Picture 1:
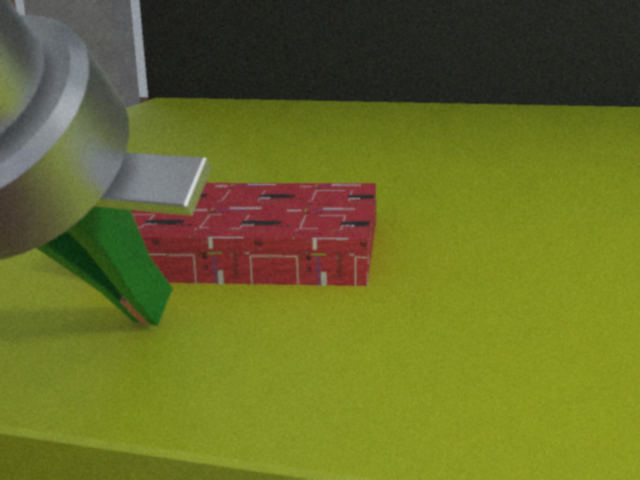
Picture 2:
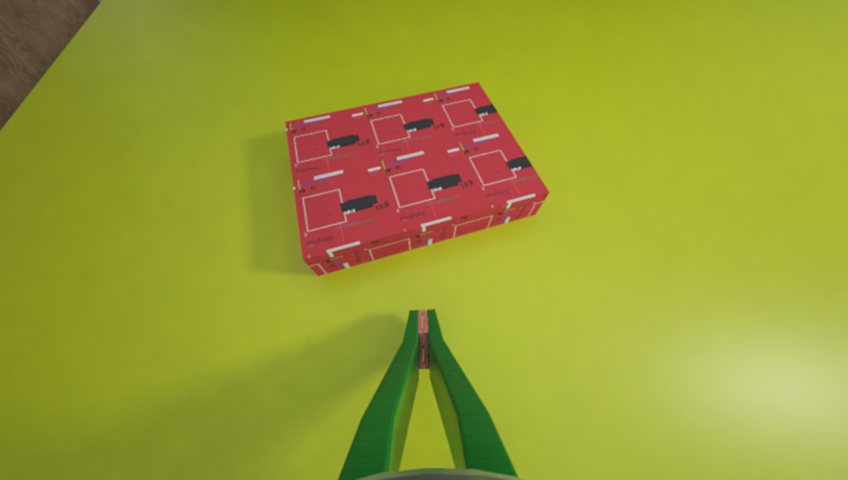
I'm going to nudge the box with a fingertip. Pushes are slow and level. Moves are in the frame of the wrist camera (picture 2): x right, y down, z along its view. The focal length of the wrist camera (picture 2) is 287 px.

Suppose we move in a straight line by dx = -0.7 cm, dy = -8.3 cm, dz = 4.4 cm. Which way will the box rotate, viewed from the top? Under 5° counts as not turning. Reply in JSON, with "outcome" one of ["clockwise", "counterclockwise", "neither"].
{"outcome": "neither"}
